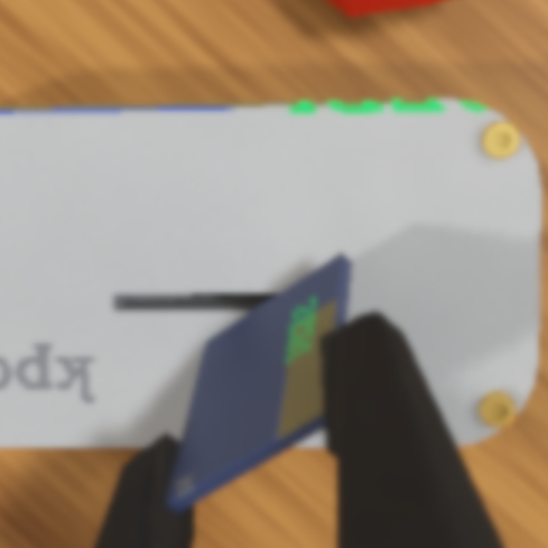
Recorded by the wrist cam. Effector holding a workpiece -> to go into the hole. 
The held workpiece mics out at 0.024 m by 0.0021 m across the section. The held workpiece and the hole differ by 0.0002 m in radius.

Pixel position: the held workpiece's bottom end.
[276, 302]
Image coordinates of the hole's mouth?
[200, 302]
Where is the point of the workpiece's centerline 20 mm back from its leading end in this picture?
[259, 397]
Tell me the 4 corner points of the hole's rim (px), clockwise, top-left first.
[112, 293], [289, 292], [289, 310], [113, 311]
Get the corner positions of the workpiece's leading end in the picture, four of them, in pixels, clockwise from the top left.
[205, 340], [342, 250], [352, 261], [216, 350]
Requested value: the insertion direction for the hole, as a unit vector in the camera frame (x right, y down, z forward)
[0.06, -0.13, 0.99]
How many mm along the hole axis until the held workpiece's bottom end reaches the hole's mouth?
Can't tell exactly when looking along the axis: probably 0 to 18 mm. A look from the side would settle it.
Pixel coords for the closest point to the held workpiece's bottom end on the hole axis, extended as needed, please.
[197, 306]
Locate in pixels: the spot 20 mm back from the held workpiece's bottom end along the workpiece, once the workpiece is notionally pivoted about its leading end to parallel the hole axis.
[269, 323]
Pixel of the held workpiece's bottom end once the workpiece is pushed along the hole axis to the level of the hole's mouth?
[278, 298]
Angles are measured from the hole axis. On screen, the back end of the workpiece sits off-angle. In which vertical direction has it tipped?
Down
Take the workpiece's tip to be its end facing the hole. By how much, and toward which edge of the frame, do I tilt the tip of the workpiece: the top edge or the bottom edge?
28° toward the bottom edge
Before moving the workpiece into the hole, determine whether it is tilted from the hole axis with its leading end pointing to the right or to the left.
Right
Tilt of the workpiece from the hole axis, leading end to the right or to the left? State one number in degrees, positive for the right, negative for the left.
4
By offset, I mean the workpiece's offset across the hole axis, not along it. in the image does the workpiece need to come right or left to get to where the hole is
left
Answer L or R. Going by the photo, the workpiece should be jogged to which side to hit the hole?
L
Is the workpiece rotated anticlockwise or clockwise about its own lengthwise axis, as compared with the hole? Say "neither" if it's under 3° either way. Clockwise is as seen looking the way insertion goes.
Anticlockwise
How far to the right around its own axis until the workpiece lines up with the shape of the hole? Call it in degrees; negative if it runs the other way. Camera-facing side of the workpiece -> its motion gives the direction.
38
